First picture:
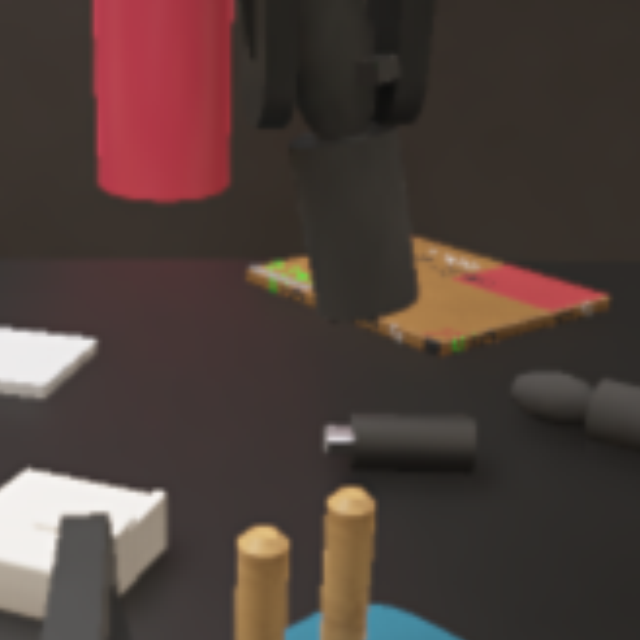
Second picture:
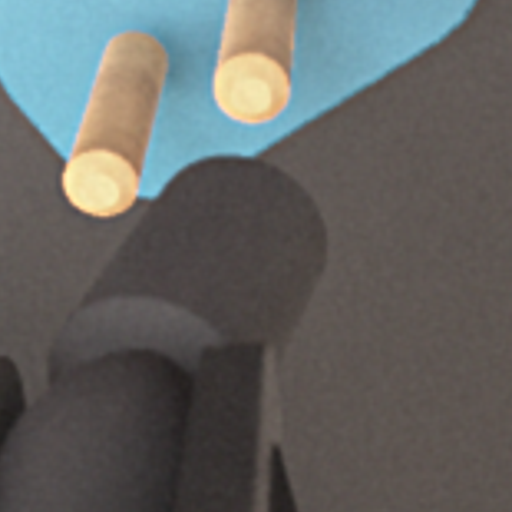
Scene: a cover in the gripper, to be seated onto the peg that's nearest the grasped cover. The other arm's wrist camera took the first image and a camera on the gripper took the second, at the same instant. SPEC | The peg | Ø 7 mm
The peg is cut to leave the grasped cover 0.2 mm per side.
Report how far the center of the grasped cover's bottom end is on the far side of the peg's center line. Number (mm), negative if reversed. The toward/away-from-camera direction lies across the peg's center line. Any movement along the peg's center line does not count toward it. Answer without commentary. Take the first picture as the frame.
1.4

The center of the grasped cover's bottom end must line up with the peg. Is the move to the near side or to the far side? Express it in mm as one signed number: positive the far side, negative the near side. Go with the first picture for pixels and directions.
-1.4

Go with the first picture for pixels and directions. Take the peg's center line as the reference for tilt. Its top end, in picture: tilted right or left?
left
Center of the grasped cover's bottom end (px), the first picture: (368, 304)
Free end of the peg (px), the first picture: (352, 493)
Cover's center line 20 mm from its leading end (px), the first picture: (346, 158)
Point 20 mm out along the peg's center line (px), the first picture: (360, 364)
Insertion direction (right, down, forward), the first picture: [-0.02, 0.90, 0.44]
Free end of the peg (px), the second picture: (250, 96)
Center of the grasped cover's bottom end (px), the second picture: (240, 235)
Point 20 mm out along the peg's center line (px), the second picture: (236, 199)
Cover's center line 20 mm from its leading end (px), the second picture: (163, 366)
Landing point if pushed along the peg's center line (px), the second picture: (260, 84)
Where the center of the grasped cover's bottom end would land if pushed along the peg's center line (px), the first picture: (356, 489)

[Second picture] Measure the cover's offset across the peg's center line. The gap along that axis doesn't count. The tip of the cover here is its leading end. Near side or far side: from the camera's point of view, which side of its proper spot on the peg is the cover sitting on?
Near side

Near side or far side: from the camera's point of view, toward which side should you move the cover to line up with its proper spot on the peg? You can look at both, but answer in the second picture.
Far side
